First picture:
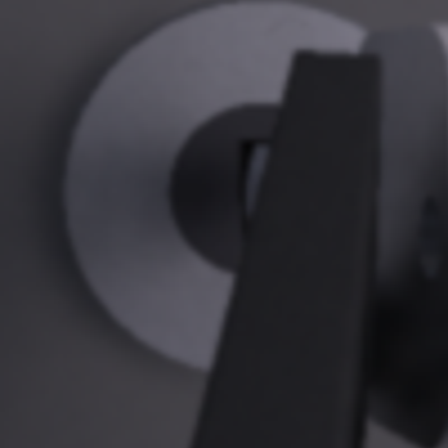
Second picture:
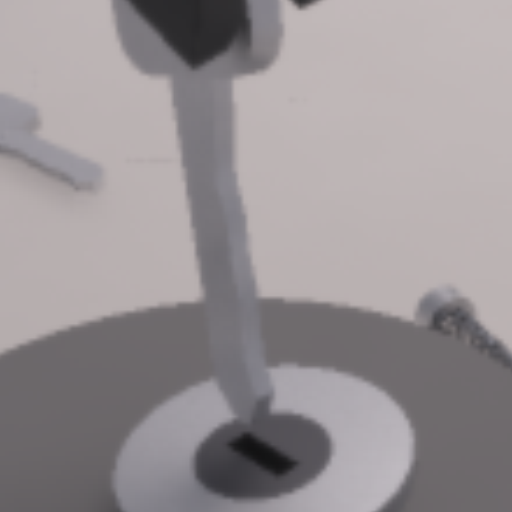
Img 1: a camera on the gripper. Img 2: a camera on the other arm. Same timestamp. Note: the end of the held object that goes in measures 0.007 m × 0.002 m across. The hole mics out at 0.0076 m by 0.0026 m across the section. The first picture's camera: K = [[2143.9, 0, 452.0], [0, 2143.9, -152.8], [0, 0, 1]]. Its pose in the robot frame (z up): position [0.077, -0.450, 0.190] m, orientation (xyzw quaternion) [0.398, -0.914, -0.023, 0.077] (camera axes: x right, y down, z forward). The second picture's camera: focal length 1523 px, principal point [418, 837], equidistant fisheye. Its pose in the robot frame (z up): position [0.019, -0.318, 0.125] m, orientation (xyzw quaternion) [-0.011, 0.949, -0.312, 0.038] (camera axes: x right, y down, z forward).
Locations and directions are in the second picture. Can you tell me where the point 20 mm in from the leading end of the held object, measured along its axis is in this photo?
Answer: [220, 207]

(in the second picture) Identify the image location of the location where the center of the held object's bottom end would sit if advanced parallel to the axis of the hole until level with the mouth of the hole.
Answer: [258, 451]

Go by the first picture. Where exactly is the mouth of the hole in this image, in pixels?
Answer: [258, 190]

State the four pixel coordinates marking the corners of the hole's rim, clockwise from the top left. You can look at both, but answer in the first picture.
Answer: [239, 139], [276, 137], [277, 240], [241, 241]

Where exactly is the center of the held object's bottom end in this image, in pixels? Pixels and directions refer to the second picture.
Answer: [252, 419]

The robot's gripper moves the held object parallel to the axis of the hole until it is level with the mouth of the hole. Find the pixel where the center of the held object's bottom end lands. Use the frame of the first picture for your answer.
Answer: [259, 181]

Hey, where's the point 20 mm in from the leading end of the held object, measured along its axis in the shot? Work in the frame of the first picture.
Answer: [326, 208]

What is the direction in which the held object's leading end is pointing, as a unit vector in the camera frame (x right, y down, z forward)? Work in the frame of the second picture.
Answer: [0.09, 0.79, 0.61]

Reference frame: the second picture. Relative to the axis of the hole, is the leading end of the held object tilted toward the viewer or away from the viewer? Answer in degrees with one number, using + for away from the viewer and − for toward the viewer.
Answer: -16

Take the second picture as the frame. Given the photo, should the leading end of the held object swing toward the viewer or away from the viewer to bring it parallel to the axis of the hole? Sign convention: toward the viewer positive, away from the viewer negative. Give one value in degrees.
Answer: -16

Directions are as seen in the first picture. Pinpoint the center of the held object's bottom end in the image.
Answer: [260, 195]

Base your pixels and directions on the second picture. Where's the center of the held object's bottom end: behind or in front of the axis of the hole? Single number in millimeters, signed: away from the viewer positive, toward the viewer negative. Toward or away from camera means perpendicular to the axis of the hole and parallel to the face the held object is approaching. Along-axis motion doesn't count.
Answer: +1

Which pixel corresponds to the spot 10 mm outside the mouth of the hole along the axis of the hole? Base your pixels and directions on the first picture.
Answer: [263, 228]

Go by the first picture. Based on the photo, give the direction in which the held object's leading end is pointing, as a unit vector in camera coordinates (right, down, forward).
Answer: [-0.29, 0.11, 0.95]

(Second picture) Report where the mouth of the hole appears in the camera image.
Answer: [262, 454]

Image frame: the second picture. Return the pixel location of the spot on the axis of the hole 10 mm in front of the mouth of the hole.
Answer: [247, 367]

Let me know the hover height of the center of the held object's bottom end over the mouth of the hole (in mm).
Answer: 4 mm

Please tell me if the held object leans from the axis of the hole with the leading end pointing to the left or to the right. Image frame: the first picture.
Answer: Left

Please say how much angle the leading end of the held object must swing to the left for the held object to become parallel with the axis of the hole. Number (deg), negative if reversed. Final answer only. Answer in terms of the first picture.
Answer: -10

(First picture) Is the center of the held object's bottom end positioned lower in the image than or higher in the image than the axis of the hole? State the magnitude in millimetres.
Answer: Higher, 1 mm
